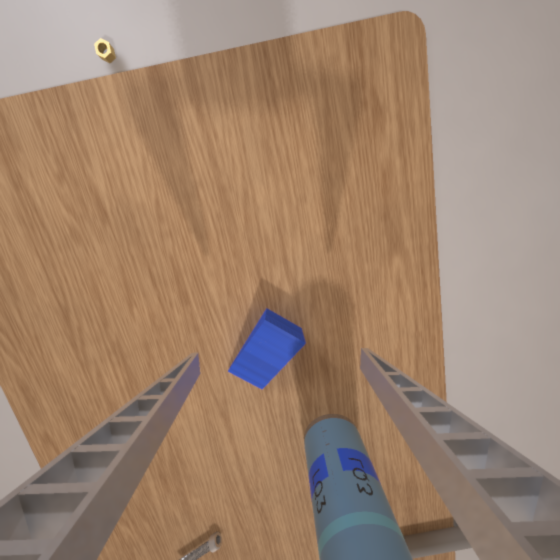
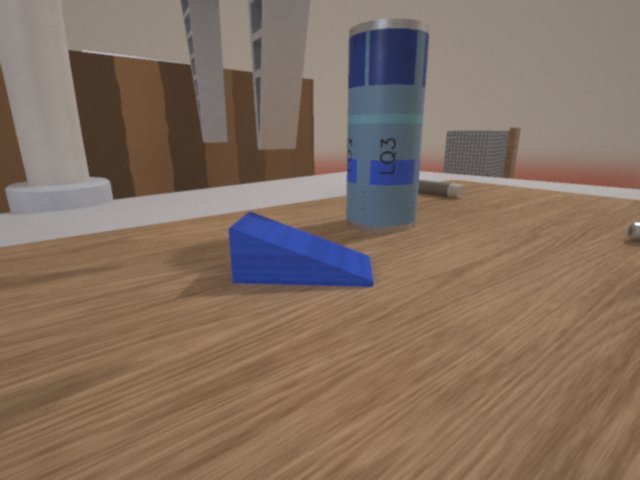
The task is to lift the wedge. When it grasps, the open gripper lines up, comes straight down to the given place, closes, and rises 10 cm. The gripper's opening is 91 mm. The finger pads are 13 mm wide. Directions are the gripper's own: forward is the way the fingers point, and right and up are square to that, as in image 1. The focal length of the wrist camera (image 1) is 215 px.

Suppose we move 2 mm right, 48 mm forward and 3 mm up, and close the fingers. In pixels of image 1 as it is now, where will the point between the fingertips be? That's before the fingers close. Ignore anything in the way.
[281, 322]

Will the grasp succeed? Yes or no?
No
